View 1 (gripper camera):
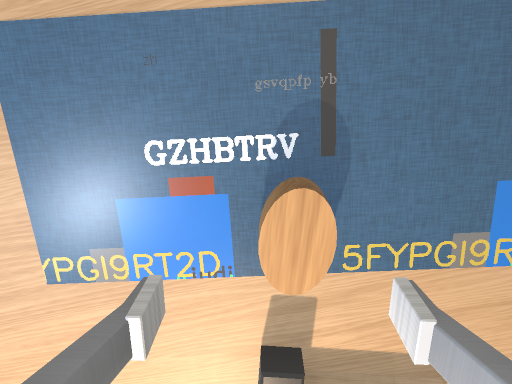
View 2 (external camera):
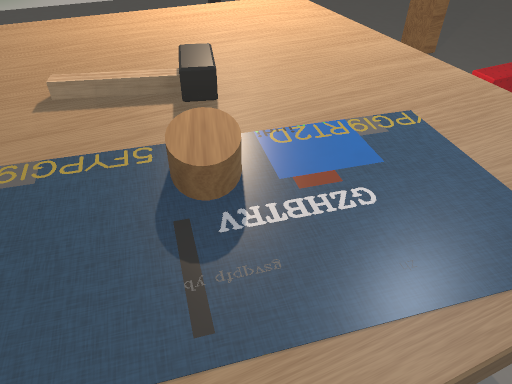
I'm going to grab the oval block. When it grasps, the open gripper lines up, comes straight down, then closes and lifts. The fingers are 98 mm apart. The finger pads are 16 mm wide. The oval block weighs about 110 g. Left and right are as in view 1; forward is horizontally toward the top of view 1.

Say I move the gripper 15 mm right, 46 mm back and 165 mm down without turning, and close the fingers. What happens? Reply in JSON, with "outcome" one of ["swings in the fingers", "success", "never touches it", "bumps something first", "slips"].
{"outcome": "success"}

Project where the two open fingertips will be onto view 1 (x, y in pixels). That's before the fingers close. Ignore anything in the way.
[231, 234] and [341, 235]

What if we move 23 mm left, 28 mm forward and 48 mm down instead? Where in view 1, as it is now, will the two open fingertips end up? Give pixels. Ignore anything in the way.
[140, 197] and [323, 198]

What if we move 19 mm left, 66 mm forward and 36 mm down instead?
[132, 129] and [339, 130]

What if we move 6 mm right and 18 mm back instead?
[180, 328] and [399, 331]

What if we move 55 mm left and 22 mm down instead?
[64, 268] and [262, 270]

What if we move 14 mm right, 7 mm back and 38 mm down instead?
[209, 265] and [392, 266]

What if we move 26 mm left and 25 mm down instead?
[125, 264] and [321, 266]

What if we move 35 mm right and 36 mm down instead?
[247, 256] and [434, 258]
